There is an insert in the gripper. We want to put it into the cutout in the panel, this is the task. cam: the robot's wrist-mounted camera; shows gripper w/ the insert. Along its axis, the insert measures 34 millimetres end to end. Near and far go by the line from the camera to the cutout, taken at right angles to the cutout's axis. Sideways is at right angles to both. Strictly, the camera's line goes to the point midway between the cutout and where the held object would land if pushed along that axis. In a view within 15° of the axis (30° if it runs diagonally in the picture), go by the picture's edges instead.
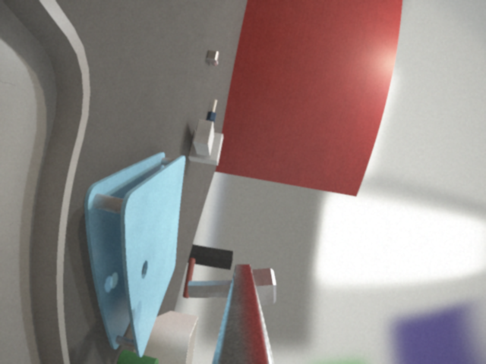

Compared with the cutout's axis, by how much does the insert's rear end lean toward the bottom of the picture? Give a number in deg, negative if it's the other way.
-10
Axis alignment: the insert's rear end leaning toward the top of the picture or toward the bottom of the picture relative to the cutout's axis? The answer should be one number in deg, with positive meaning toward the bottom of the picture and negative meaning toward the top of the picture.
-10
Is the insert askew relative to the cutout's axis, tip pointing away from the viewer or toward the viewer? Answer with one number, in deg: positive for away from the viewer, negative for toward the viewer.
11
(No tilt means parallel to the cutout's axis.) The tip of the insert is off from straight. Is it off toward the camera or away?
away
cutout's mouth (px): (144, 269)
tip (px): (190, 289)
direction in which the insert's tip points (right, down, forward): [-1.00, 0.08, 0.02]
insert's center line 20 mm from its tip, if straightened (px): (239, 296)
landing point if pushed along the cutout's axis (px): (142, 278)
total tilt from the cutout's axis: 15°
